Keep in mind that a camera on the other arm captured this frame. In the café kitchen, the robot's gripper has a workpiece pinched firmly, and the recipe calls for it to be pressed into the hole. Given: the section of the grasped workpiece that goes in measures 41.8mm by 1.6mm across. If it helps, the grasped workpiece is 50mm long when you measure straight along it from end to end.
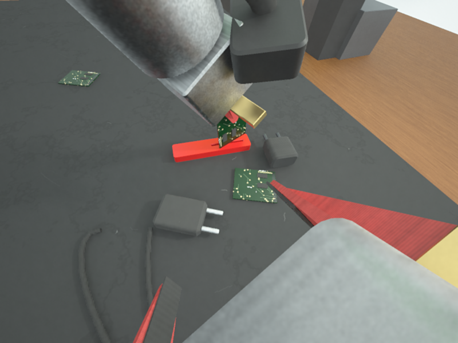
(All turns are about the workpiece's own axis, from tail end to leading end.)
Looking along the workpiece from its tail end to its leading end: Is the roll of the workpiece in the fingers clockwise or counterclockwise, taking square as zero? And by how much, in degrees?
5° clockwise
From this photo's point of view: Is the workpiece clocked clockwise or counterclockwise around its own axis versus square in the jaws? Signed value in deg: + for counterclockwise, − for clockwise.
-5
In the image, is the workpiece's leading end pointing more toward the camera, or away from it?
away
